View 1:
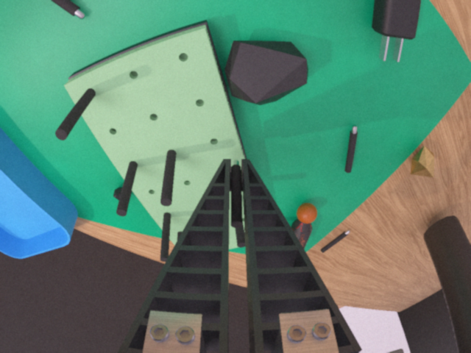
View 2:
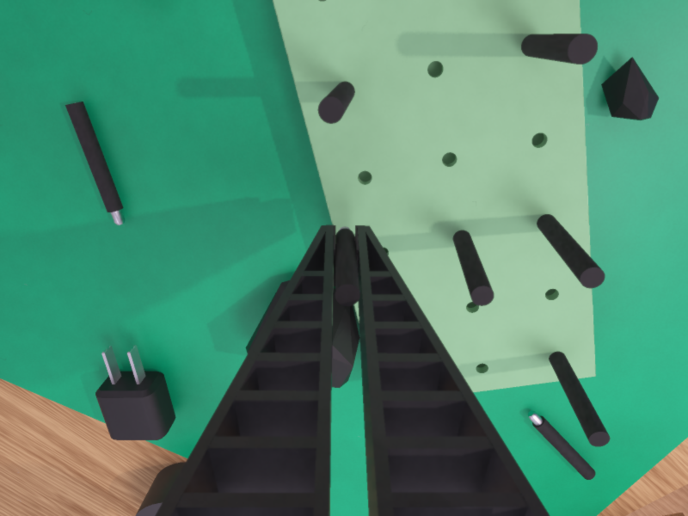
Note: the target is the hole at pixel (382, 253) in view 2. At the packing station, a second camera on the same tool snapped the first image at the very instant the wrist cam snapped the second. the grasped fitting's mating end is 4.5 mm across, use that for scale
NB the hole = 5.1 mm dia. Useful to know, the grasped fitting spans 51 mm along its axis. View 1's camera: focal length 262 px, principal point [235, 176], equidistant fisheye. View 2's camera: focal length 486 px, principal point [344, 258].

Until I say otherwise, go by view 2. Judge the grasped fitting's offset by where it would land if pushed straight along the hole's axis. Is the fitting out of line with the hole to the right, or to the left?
left
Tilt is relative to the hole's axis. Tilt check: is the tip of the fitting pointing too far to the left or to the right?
left
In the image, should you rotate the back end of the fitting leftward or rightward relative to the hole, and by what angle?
Leftward, 5°
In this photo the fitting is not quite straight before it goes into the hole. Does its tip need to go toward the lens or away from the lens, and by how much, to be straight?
Toward the lens, 2°
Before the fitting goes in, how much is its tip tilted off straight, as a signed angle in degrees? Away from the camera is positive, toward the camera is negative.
+2°
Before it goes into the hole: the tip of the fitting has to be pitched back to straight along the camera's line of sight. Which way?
Toward the lens
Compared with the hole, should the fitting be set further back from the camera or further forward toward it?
Further back
